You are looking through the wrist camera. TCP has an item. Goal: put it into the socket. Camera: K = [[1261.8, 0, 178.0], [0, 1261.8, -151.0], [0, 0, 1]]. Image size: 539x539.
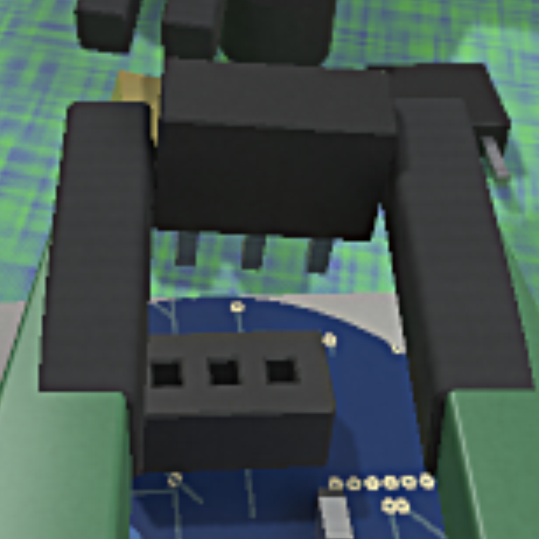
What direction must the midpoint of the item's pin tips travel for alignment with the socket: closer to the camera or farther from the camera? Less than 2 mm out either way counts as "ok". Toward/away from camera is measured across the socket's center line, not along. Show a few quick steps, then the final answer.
Tip at (250, 261), socket at (224, 370)
Gap along the axis ≈ 30.0 mm
Pushed straight in, it lands at (234, 421)
Its miss has a component of 48.7 px closer to the camera
Scale that way ≈ 6.33 px/mm
Offset = 48.7 / 6.33 = 7.7 mm
Final answer: farther
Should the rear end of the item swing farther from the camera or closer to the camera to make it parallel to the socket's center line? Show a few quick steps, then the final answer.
If it were straight, the item would be seen about 43° from end-on
It's seen about 35° from end-on
Its rear end leans 43 - 35 = 8° closer to the camera, so its tip points farther from the camera
Final answer: farther
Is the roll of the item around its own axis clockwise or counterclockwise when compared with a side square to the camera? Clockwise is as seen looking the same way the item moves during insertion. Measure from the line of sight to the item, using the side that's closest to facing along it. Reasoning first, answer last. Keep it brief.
Across its tip, its midline runs from (175, 257) to (325, 265)
Square to the camera, that would run from (176, 246) to (325, 276)
So it's rolled about 9° counterclockwise
Final answer: counterclockwise
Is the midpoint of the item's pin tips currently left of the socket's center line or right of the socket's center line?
right
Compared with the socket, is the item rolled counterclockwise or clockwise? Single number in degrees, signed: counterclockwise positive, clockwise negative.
-5
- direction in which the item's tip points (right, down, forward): [-0.06, 0.79, 0.61]
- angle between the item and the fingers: 84 degrees
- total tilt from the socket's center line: 8 degrees
